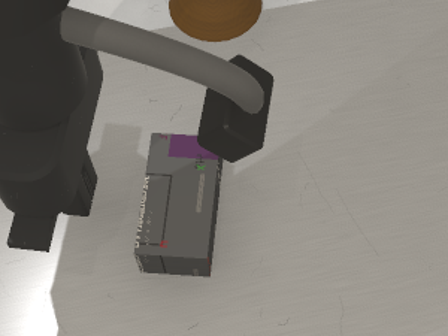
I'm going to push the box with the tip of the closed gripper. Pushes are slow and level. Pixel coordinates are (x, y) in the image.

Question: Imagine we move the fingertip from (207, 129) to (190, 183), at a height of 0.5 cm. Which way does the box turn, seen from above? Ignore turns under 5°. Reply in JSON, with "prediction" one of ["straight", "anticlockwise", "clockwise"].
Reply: {"prediction": "straight"}
